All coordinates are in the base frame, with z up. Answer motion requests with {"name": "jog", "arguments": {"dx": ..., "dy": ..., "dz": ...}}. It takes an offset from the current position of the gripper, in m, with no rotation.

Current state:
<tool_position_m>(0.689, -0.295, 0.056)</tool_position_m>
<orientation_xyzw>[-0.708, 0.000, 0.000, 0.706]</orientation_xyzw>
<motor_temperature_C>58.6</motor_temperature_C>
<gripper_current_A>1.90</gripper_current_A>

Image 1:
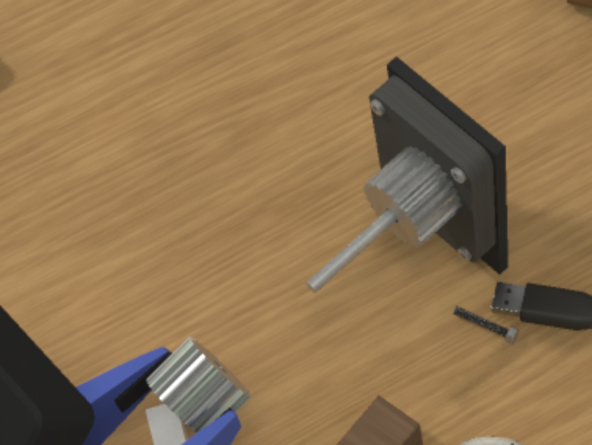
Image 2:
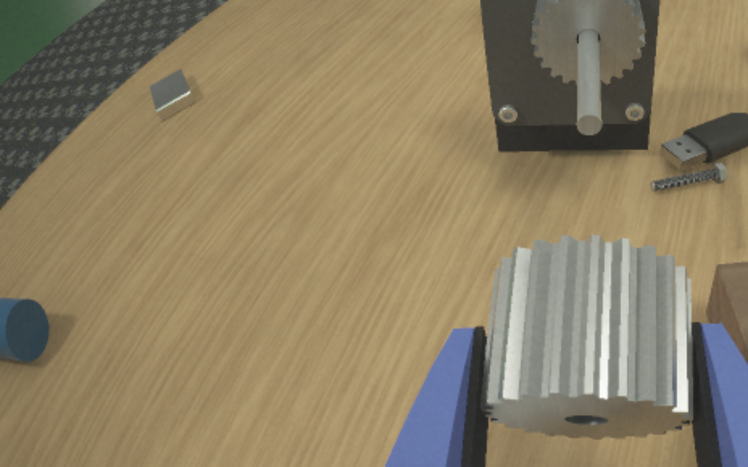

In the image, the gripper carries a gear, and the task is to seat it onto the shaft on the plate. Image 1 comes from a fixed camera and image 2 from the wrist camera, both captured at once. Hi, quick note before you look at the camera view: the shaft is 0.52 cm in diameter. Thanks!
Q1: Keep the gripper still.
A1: {"name": "jog", "arguments": {"dx": 0.000, "dy": 0.000, "dz": 0.000}}
